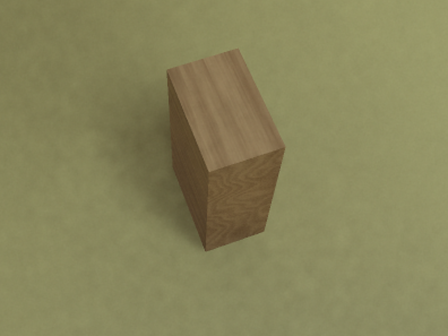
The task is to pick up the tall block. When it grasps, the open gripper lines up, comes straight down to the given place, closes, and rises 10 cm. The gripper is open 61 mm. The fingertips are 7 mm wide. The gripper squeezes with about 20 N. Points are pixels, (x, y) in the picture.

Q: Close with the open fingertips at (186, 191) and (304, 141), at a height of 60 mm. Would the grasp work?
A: Yes.
